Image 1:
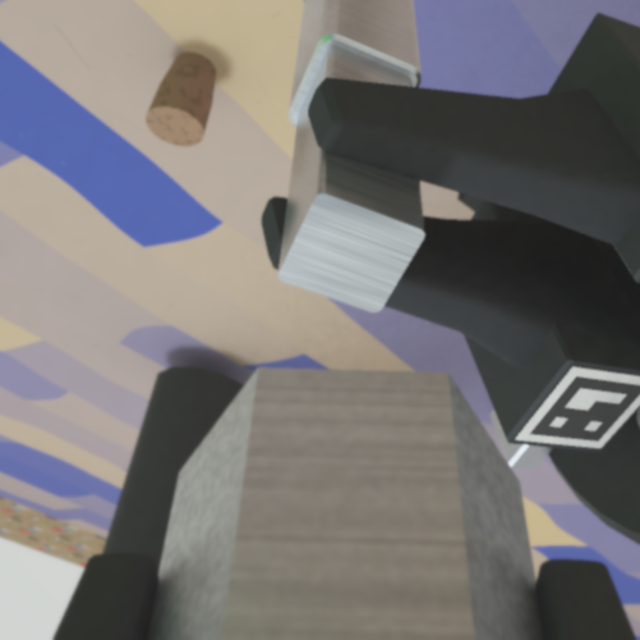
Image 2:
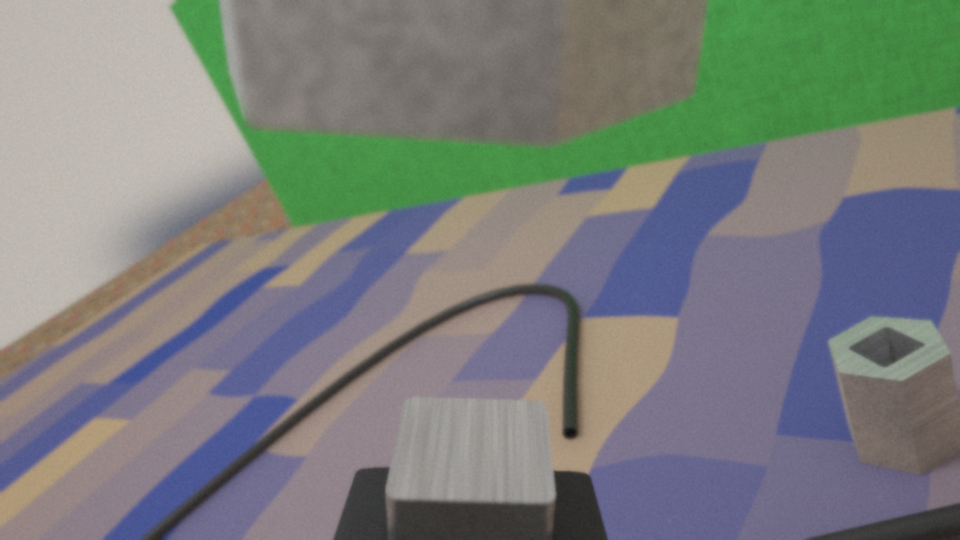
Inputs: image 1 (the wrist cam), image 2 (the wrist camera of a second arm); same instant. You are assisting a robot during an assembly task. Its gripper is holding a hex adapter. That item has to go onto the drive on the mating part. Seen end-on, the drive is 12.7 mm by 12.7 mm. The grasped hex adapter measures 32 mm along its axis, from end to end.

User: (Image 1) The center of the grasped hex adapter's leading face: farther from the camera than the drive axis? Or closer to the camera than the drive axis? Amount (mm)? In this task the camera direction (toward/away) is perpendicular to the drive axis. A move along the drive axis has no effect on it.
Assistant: Farther, 2 mm
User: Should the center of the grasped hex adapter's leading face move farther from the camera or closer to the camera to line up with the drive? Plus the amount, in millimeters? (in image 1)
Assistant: Closer, 2 mm
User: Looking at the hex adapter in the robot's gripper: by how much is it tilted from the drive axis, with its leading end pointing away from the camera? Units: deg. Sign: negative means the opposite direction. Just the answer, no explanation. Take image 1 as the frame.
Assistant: 0
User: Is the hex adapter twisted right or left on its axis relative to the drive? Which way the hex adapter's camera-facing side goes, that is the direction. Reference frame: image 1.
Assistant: Left
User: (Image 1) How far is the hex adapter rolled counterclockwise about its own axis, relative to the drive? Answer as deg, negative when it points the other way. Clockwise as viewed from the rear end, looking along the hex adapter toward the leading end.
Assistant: 22
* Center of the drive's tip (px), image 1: (350, 256)
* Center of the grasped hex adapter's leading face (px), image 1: (349, 474)
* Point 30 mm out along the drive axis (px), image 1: (344, 468)
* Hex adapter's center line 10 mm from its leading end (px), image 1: (347, 574)
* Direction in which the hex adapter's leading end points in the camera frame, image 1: [0.02, -0.64, 0.77]
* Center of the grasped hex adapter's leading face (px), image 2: (451, 86)
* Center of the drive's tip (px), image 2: (472, 444)
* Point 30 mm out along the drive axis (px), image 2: (478, 66)
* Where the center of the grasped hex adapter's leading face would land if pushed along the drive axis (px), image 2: (451, 453)
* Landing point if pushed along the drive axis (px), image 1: (353, 270)
